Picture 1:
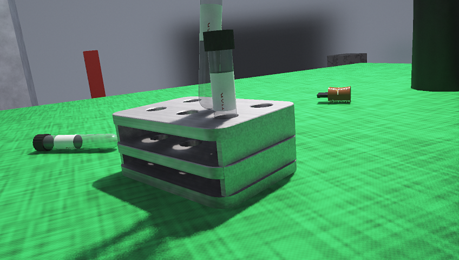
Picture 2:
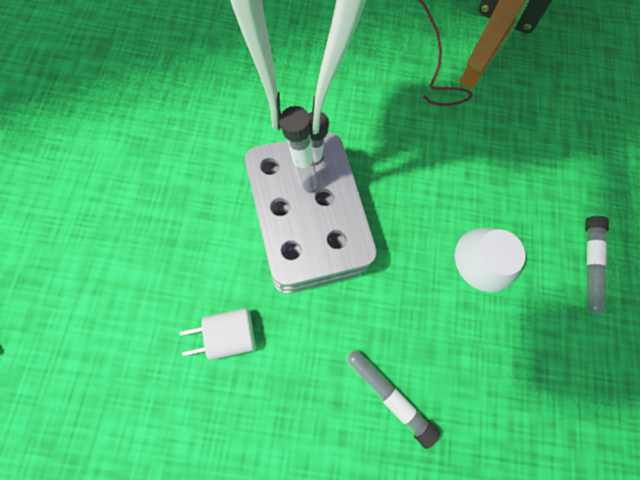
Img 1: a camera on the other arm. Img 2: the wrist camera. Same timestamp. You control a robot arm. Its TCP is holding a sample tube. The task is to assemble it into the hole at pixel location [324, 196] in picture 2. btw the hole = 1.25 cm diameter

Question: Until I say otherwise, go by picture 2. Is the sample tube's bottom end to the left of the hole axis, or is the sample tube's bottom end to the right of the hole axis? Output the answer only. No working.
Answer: left
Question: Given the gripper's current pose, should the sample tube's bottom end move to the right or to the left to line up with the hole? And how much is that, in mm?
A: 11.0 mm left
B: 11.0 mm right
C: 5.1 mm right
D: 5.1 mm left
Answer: B
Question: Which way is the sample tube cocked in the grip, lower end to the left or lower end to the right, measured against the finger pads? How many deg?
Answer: 8° right
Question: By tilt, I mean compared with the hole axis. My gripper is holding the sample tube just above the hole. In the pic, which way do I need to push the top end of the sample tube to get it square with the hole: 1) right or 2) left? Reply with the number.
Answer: 1
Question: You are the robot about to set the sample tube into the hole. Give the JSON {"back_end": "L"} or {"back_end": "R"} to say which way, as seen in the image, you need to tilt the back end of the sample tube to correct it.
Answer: {"back_end": "R"}
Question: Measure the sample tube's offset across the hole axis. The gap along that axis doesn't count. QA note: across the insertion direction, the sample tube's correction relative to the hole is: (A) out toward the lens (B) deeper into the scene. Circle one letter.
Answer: A
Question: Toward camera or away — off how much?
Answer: 5.5 mm away from the camera.
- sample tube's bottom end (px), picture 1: (208, 109)
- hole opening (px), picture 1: (187, 112)
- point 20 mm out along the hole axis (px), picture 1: (183, 76)
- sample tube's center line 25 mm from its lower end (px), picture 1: (209, 63)
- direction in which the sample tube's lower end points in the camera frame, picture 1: [-0.03, 0.98, 0.19]
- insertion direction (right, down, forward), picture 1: [0.09, 0.97, 0.25]
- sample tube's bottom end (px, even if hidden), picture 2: (309, 186)
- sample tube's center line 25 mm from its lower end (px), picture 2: (305, 168)
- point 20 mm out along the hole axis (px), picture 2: (327, 184)
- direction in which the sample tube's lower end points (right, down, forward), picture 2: [0.07, 0.29, 0.95]
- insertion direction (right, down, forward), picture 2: [-0.07, 0.28, 0.96]
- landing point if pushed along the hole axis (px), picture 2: (309, 186)
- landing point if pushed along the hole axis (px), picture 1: (208, 110)
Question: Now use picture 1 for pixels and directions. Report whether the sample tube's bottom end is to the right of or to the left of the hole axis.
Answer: right
